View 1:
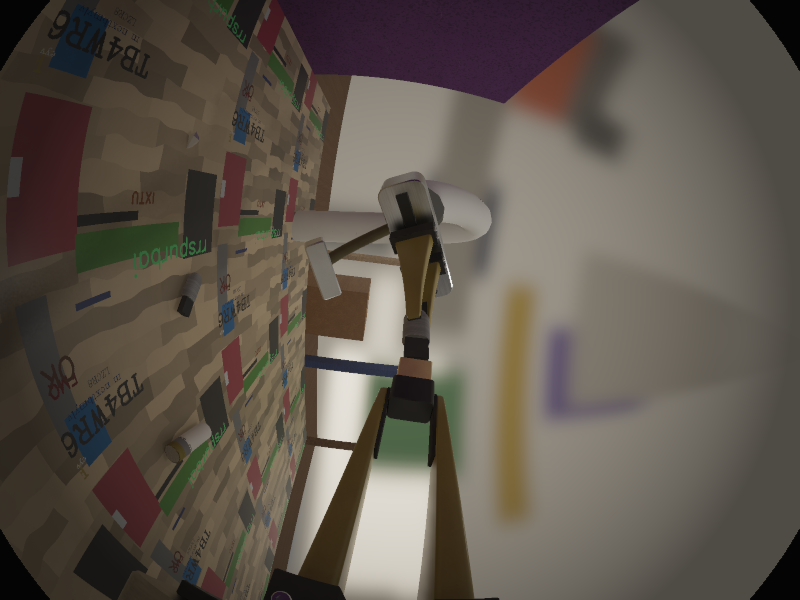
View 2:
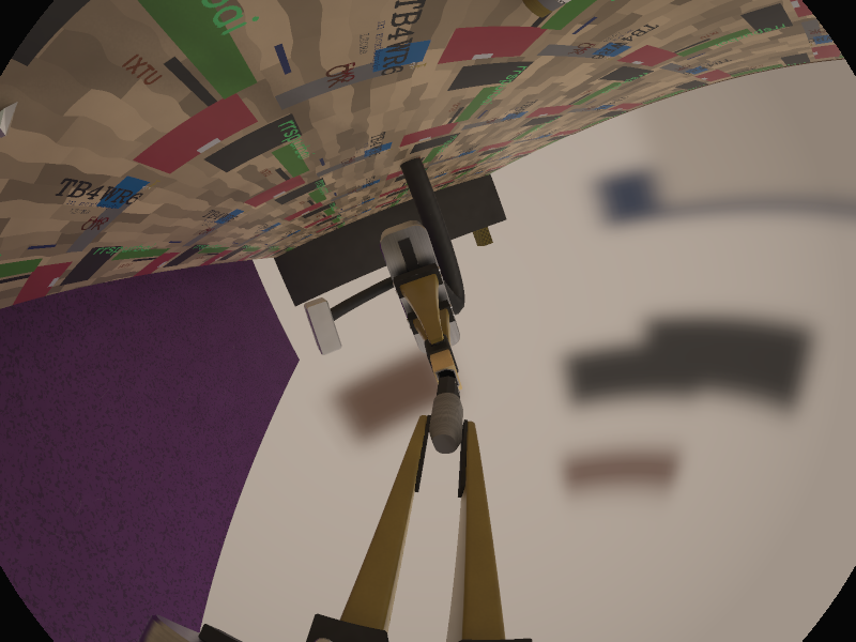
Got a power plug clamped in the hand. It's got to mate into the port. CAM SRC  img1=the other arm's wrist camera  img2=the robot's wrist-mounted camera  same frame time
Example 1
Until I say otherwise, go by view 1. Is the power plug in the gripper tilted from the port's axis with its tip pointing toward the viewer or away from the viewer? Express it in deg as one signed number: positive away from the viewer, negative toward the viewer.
13
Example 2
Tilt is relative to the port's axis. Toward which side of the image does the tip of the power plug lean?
Right
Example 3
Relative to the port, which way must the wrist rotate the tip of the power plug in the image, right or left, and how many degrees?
Left, 4 degrees
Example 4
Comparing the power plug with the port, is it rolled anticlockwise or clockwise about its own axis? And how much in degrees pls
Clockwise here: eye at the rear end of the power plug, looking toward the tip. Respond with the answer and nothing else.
0 degrees
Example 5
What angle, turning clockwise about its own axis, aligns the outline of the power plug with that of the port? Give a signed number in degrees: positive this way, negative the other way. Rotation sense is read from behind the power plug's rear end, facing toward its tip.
0
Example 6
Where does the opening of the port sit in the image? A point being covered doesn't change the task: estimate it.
[414, 367]
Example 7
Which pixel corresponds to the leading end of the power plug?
[415, 361]
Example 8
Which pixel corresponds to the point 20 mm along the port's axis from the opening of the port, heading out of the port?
[417, 348]
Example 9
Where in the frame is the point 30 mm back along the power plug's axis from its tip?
[416, 327]
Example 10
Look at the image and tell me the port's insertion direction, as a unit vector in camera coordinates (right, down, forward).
[-0.11, 0.40, -0.91]
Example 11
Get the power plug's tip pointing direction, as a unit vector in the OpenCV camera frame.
[-0.06, 0.60, -0.80]
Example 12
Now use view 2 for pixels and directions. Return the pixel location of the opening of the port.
[448, 380]
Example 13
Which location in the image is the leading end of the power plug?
[450, 386]
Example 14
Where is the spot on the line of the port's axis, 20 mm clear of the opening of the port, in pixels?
[455, 402]
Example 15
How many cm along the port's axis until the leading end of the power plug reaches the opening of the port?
0.59 cm
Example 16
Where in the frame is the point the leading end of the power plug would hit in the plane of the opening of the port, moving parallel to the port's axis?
[448, 380]
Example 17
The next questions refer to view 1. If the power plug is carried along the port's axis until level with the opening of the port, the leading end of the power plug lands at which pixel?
[414, 367]
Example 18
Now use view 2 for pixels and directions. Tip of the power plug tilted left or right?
Right
